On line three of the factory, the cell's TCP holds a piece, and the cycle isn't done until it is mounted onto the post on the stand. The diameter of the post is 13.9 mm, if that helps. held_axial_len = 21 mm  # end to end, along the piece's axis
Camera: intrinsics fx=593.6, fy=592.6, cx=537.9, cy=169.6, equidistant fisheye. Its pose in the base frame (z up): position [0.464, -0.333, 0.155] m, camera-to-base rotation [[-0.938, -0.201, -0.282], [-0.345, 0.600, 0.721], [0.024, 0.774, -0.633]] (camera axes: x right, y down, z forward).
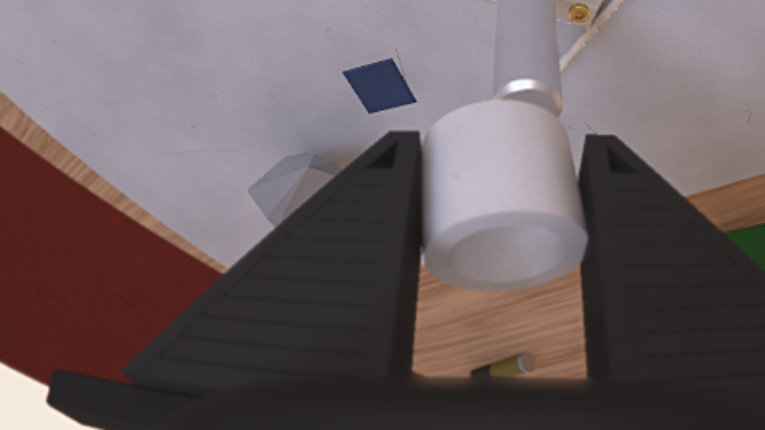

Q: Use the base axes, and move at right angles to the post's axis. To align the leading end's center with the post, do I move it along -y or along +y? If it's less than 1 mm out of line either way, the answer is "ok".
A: +y

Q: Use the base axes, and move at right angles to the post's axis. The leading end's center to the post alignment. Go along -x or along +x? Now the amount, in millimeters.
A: -x, 7.3 mm

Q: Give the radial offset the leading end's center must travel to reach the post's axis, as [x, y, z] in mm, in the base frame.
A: [-7.3, 3.5, 0.0]

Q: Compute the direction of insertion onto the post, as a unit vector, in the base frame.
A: [0.00, 0.00, -1.00]

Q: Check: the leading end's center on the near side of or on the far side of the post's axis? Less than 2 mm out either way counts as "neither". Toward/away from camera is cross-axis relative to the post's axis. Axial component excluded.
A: Near side

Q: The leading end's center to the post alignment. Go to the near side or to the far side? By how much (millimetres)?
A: Far side, 5.6 mm

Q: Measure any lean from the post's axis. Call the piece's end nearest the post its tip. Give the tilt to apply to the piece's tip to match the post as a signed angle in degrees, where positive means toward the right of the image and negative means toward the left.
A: +6°

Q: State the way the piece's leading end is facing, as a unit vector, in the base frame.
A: [0.12, -0.01, -0.99]

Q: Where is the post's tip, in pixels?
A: (527, 110)

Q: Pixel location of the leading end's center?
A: (495, 149)

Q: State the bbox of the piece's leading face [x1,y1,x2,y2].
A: [421, 98, 568, 191]

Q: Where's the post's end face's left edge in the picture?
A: (497, 110)

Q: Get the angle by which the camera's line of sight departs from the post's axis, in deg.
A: 45°

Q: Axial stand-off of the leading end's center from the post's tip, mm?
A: 15.1 mm

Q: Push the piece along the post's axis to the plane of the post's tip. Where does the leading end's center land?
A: (497, 89)
